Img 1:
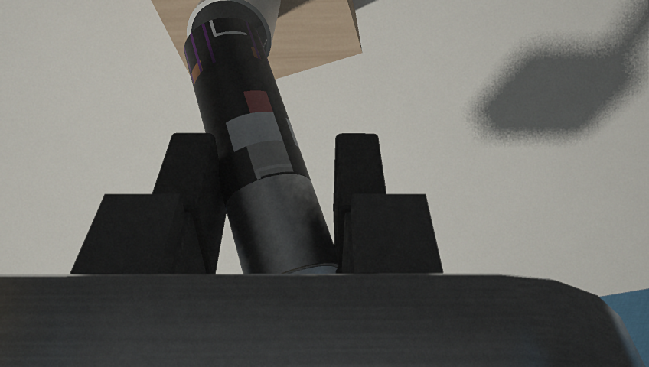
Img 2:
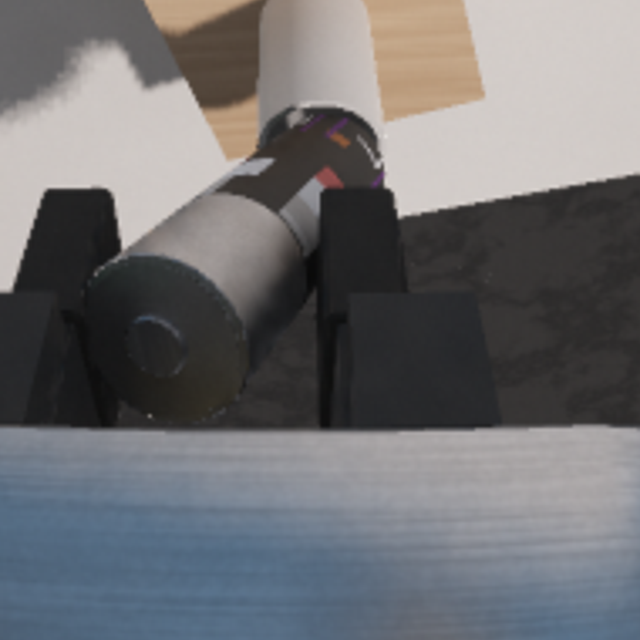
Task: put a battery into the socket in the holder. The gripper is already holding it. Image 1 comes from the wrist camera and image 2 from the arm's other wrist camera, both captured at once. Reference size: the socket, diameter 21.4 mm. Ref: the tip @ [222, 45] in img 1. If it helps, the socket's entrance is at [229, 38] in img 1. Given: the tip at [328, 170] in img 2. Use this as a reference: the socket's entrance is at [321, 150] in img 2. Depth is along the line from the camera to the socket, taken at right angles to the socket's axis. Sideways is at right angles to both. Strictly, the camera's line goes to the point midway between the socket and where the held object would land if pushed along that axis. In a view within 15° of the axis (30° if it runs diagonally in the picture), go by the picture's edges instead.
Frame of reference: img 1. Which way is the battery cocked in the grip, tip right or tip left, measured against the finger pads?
left

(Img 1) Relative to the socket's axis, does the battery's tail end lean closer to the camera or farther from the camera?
farther

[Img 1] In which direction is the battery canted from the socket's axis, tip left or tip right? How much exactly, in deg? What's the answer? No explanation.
29° left
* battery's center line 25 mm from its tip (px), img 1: [245, 118]
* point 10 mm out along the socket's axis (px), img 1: [223, 52]
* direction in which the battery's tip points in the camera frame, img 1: [-0.32, -0.85, 0.42]
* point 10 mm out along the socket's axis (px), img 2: [323, 188]
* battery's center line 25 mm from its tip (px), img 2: [285, 214]
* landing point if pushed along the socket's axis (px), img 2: [327, 150]
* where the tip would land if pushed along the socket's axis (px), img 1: [225, 38]

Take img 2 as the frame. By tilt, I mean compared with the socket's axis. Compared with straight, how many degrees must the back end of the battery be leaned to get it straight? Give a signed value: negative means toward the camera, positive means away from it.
+28°

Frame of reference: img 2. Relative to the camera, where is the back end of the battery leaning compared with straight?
Toward the camera
